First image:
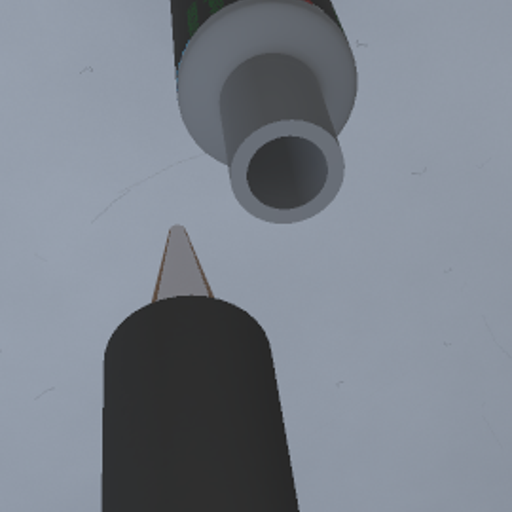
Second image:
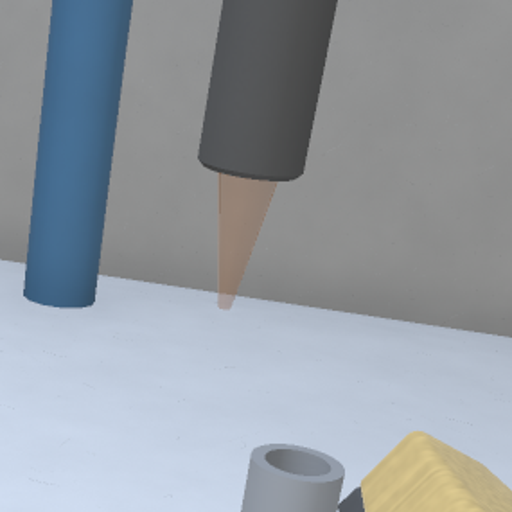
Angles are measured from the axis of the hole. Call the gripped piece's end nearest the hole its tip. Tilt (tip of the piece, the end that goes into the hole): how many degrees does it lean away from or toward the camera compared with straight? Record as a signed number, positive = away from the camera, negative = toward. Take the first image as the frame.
-3°
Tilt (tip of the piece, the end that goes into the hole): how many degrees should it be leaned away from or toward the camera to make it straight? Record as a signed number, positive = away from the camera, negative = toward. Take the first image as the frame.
3°
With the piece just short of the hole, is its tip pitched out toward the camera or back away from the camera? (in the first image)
Out toward the camera
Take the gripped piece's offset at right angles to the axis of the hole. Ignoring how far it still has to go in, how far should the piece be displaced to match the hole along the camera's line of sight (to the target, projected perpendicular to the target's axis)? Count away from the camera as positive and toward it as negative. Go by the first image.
+8.1 mm
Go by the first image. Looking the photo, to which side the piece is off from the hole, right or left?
Left
